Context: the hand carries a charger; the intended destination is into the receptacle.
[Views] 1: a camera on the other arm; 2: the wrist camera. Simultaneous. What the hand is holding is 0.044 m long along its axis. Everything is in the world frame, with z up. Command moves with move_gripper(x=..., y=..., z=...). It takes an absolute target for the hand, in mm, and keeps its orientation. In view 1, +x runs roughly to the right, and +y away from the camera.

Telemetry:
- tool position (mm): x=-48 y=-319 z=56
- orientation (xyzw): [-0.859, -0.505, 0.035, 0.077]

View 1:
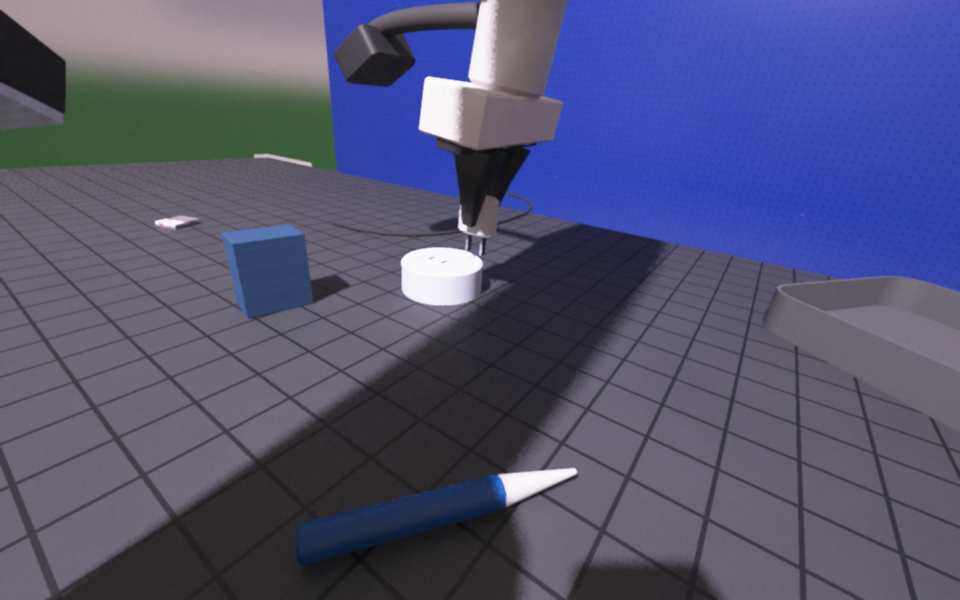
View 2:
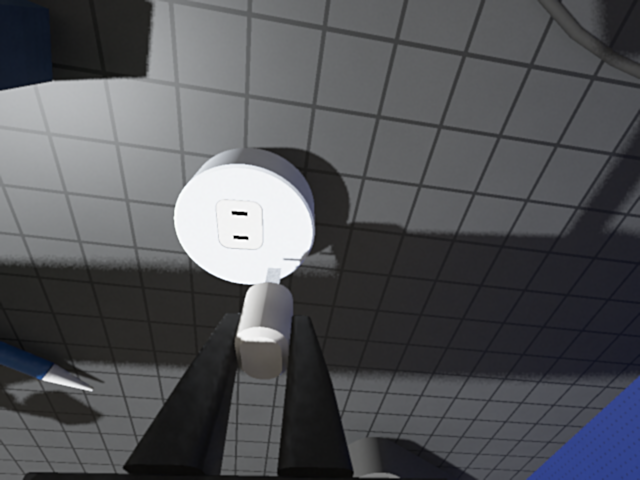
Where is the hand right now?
x=-48 y=-319 z=56
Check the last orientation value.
[-0.859, -0.505, 0.035, 0.077]
